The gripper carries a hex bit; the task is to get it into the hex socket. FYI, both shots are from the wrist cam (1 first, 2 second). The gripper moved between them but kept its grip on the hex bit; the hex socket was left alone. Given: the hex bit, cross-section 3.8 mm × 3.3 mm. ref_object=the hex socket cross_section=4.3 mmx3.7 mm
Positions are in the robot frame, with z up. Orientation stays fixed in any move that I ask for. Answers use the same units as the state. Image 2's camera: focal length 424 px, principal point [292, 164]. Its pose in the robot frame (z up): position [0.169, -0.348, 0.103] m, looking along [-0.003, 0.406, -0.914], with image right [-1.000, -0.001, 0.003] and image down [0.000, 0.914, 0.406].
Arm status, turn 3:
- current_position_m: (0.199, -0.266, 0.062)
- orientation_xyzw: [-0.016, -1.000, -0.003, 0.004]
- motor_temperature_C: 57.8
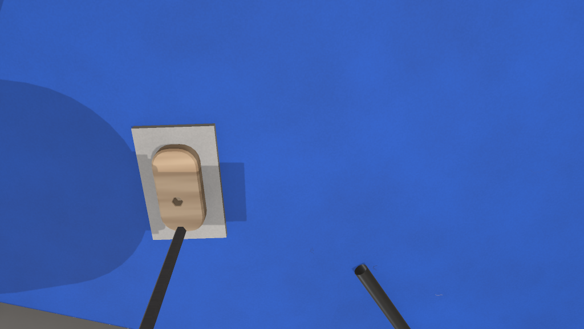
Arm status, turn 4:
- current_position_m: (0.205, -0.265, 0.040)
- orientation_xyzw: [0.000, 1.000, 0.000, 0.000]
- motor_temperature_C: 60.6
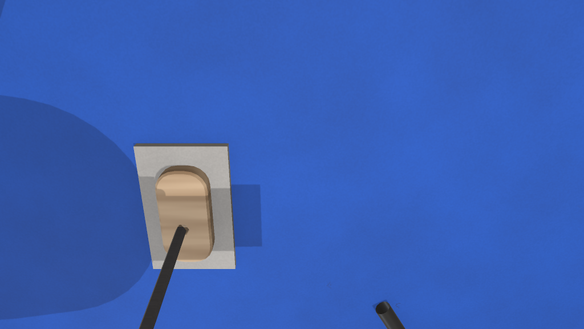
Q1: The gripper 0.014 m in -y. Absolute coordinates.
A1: (0.205, -0.279, 0.040)
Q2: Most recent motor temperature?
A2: 60.6 C
